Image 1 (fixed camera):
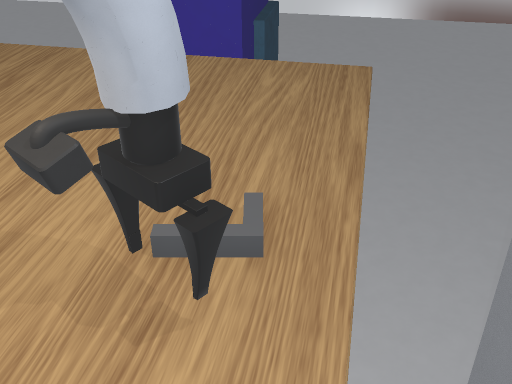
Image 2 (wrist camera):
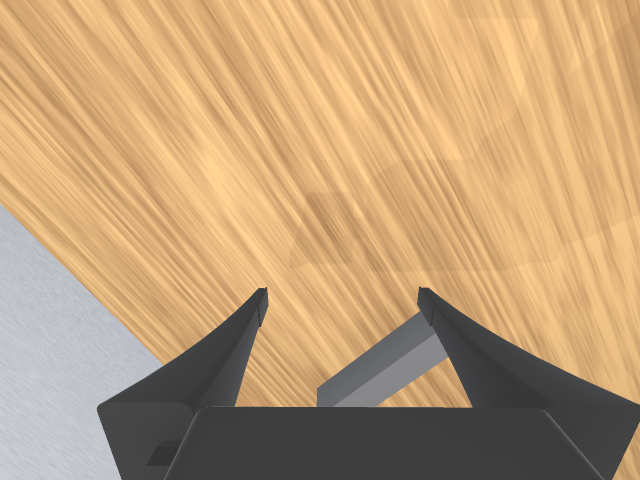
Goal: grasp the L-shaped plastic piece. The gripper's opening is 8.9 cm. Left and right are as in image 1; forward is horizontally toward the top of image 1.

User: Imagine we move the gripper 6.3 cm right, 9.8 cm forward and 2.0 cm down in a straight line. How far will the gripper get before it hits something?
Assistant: About 5.8 cm
